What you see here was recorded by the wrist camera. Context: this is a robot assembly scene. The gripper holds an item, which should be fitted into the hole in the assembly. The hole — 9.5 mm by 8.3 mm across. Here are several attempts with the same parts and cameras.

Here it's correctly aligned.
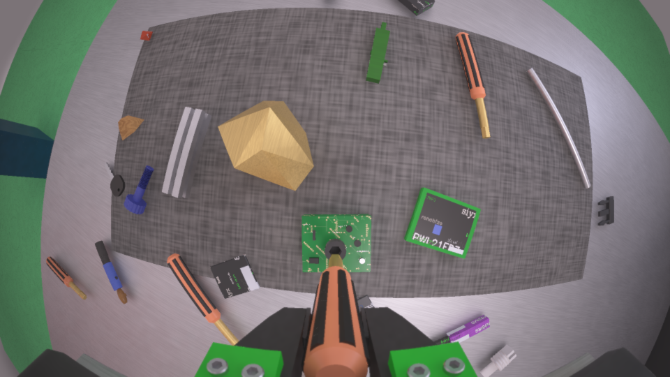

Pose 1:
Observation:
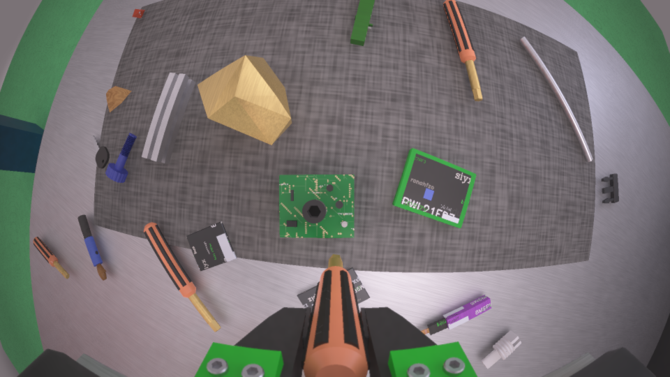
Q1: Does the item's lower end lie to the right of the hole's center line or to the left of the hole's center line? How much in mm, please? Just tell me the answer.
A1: 15 mm right
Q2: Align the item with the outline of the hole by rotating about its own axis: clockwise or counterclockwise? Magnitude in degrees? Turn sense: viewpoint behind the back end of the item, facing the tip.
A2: 9 deg counterclockwise
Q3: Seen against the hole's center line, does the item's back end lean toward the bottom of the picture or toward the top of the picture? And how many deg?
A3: 0 deg
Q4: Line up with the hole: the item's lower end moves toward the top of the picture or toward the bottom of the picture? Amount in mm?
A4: 31 mm up
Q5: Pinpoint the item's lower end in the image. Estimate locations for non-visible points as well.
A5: (335, 259)
